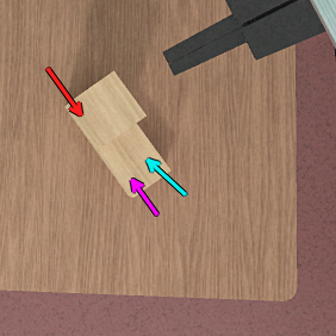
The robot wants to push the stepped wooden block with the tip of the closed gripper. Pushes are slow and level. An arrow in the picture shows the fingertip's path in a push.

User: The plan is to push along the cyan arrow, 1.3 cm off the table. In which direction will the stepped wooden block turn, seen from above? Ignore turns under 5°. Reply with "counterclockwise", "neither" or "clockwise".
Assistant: neither
